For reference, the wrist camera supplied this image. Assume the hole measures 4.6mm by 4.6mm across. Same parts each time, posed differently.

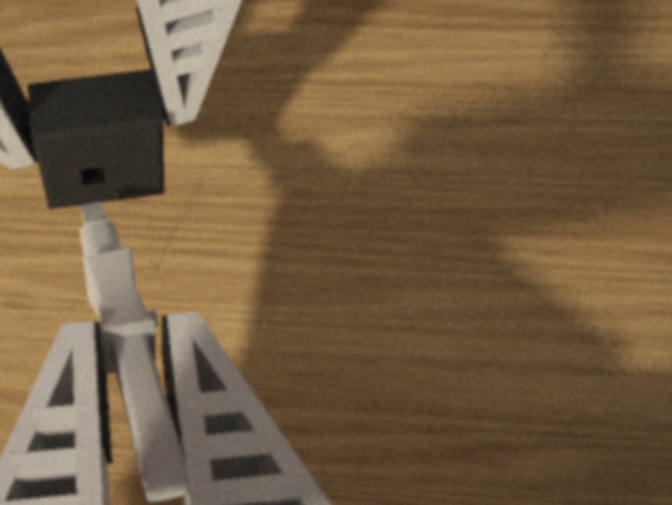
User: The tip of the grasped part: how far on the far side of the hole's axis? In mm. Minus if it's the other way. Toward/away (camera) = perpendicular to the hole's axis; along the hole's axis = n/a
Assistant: 1.2
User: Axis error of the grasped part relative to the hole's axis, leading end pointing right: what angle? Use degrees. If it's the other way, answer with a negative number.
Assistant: -5

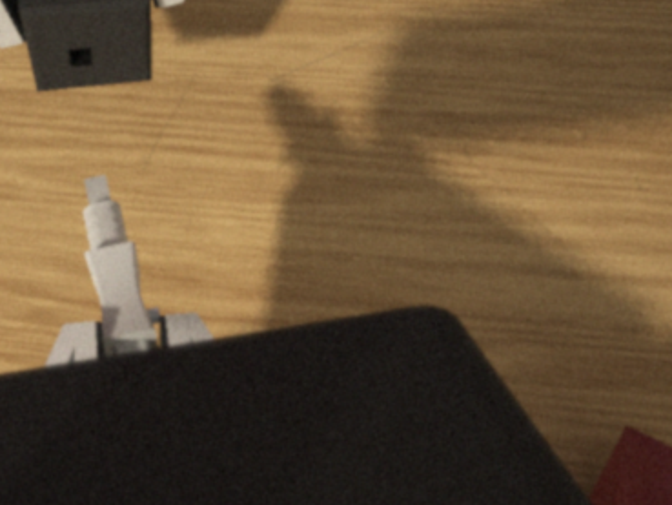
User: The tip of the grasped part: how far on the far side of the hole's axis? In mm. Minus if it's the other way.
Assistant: 3.6
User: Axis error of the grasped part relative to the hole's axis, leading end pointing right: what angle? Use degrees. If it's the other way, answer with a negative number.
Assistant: -5

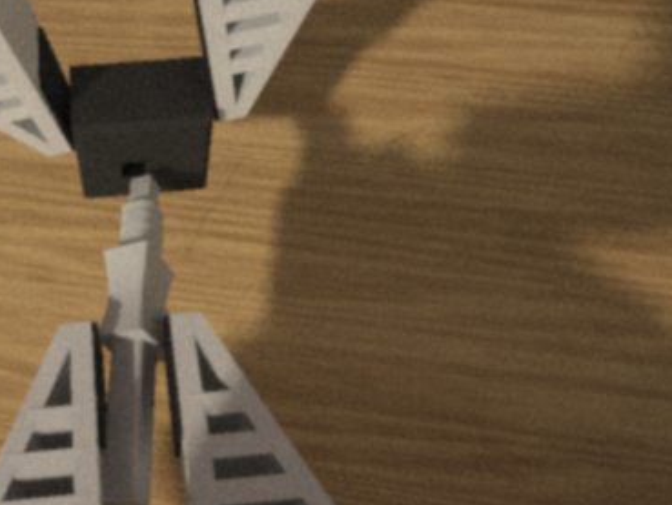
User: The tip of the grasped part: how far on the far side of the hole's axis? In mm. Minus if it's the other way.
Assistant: 0.3
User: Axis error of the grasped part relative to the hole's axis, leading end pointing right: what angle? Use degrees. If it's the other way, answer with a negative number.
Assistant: 8

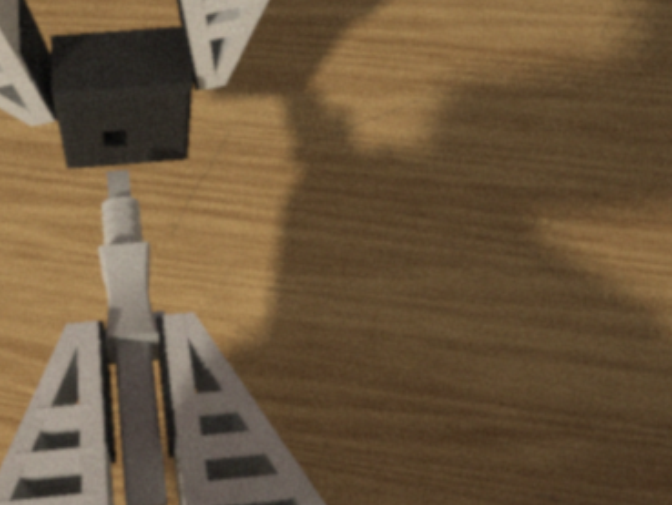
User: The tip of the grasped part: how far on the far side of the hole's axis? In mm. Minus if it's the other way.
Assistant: 0.0
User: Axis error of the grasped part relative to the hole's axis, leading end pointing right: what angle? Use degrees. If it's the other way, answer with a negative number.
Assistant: 0

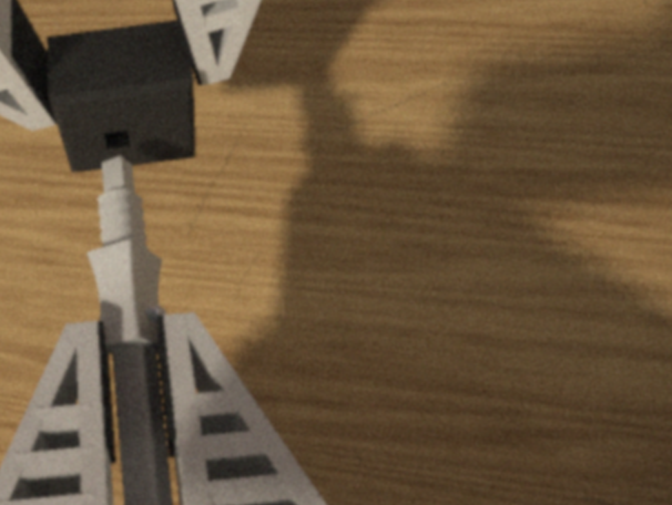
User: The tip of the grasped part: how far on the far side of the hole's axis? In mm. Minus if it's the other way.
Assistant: -1.2
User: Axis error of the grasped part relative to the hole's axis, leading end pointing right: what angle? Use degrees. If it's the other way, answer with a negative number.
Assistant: 0

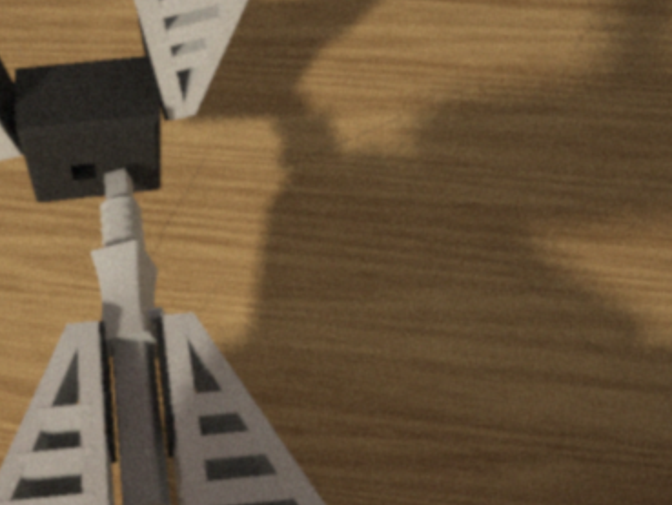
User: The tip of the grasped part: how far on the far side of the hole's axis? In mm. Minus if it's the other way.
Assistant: -0.2
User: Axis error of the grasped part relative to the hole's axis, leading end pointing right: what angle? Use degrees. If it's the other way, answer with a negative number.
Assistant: 2

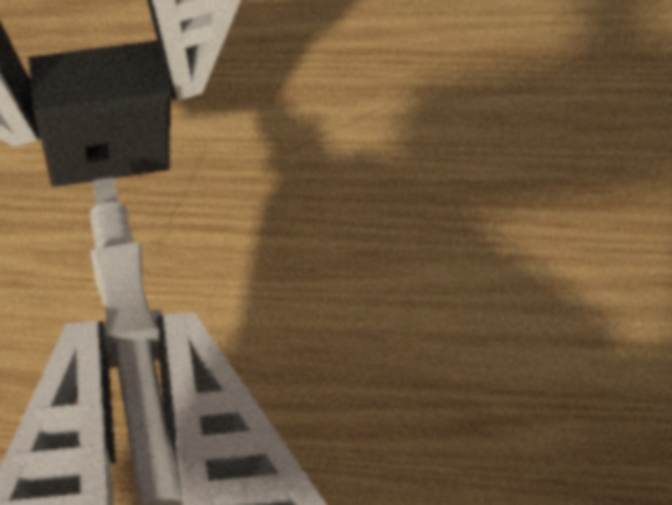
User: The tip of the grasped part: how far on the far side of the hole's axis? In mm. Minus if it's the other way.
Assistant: 0.0
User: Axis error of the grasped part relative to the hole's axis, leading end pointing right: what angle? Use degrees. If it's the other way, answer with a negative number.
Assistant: 0

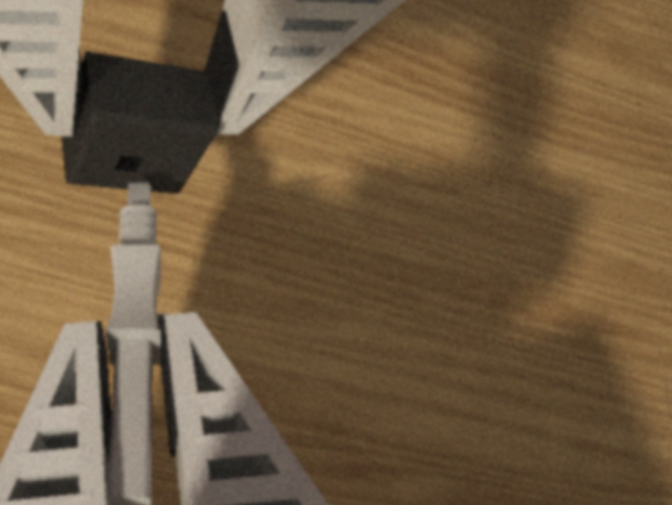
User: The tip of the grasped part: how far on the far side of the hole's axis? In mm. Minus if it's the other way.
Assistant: 0.5
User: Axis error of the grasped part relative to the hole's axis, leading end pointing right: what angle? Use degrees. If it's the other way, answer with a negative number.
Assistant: 8
